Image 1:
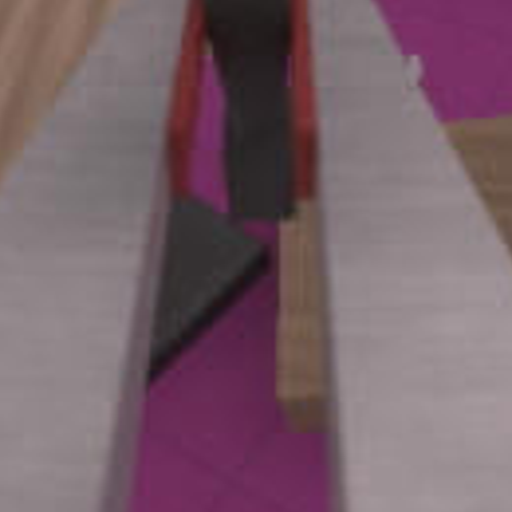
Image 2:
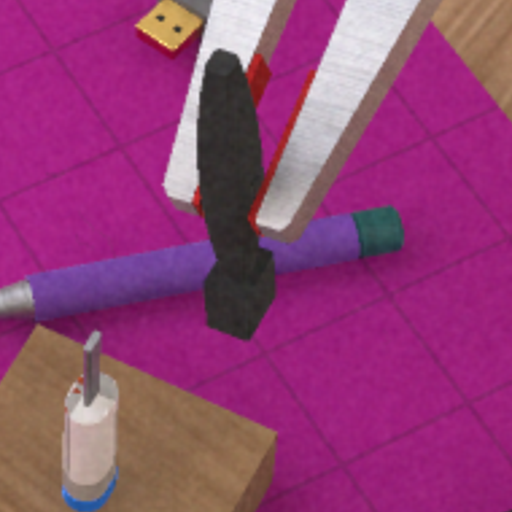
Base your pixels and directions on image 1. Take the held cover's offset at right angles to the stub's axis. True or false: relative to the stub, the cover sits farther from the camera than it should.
False

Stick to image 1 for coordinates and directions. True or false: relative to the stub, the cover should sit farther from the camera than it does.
True

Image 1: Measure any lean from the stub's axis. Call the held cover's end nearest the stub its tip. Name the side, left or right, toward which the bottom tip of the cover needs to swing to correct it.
right

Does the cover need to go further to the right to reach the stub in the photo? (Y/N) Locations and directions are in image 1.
Y
